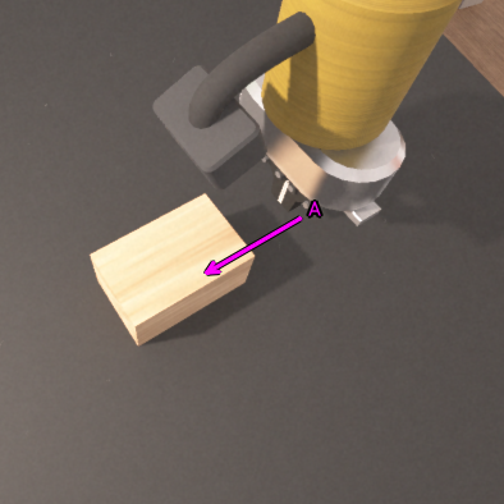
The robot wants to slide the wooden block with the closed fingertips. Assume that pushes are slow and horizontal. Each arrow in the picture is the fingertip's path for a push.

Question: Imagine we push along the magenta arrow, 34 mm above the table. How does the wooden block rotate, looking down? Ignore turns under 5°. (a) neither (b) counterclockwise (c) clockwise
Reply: c
